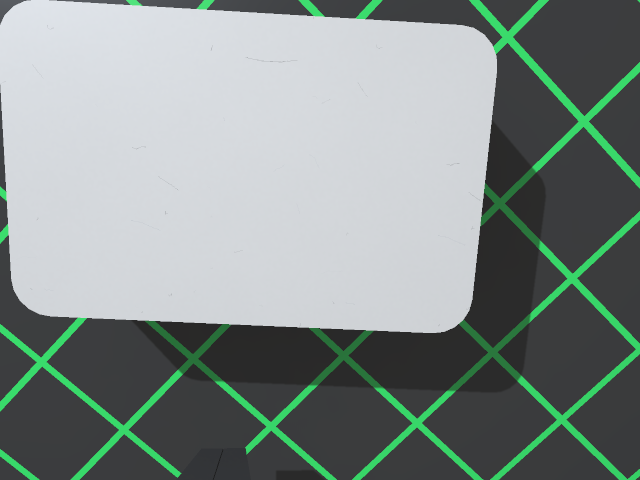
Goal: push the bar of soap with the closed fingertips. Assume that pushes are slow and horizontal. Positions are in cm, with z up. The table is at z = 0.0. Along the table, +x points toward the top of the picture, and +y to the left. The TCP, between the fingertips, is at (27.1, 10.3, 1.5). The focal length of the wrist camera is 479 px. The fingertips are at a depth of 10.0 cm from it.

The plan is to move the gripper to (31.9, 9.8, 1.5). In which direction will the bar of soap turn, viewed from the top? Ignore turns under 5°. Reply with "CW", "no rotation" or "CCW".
no rotation

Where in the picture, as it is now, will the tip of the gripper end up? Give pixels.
(244, 245)

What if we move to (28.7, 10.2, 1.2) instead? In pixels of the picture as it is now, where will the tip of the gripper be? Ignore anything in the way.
(231, 395)
